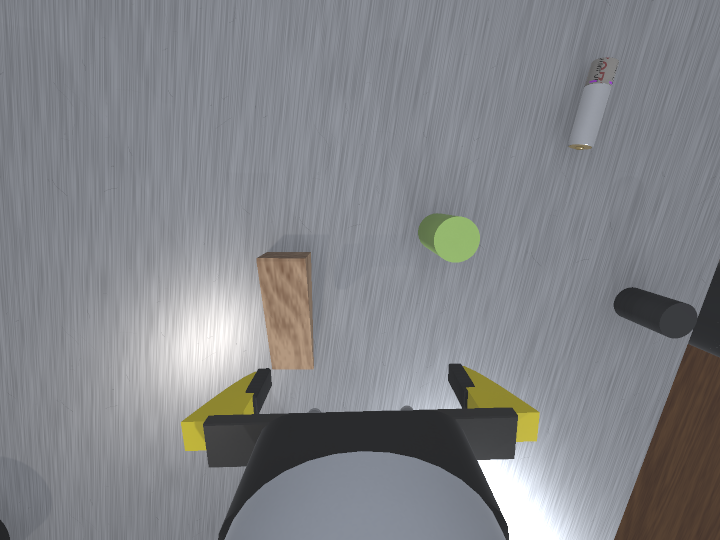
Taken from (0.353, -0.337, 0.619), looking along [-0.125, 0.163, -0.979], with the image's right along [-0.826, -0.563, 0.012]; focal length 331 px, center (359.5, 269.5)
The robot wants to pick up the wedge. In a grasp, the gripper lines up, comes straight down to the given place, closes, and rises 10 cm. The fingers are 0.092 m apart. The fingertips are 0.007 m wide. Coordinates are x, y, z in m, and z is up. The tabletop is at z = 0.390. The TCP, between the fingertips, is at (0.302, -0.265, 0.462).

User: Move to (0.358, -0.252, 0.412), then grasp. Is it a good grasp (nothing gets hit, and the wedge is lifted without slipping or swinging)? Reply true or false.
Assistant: false

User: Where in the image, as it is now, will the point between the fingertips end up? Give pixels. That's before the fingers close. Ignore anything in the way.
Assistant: (276, 307)

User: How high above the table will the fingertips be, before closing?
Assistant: 0.022 m

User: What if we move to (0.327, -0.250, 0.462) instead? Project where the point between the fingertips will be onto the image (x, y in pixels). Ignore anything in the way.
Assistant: (303, 372)

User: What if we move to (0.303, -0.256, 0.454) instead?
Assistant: (349, 378)

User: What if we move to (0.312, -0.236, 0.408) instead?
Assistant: (322, 359)

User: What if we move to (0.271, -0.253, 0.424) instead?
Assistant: (388, 382)
